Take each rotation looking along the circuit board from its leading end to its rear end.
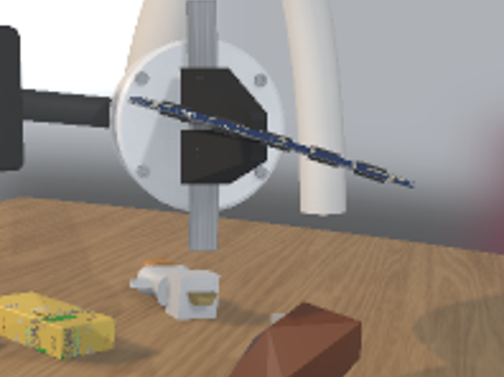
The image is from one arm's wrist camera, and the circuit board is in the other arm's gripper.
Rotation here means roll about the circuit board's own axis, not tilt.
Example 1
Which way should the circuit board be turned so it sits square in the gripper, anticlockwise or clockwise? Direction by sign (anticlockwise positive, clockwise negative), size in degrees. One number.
+15.3
